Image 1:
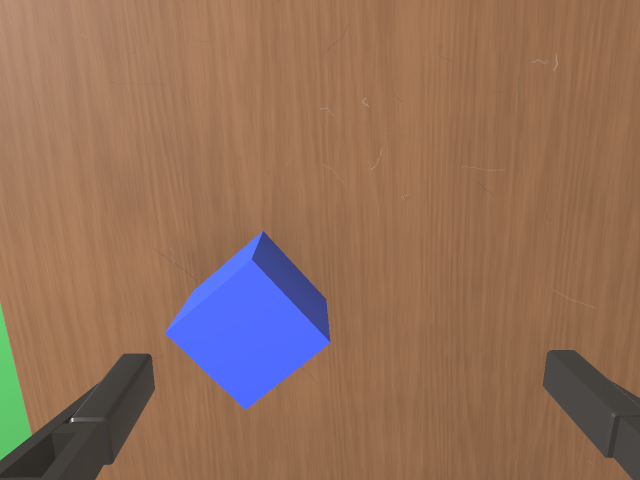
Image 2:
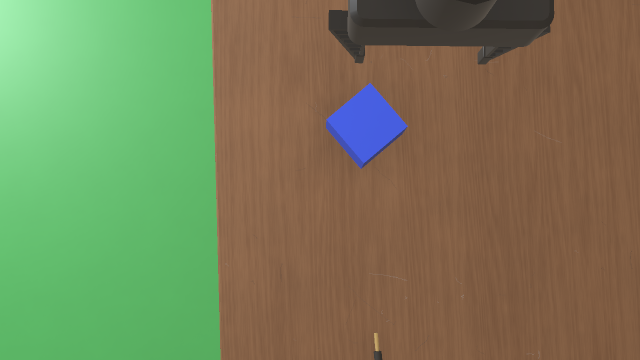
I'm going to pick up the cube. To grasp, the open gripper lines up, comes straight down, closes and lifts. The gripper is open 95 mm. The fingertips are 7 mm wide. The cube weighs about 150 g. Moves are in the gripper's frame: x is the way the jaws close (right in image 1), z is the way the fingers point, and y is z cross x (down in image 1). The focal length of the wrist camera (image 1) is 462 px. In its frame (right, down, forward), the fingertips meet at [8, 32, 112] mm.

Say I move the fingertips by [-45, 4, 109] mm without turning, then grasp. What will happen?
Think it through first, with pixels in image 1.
Open fingertips: [134, 258] and [336, 257]
Their height above the table: 44 mm
Way in: clear.
The fingers overlap it by 11 mm from their tips.
They meet a corner or a slope.
That's too steep for friction to hold.
Answer: It slips out as the fingers close.

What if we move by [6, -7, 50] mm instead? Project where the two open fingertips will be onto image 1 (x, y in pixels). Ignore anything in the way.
[217, 277] and [492, 276]

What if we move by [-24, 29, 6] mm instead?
[79, 456] and [431, 451]
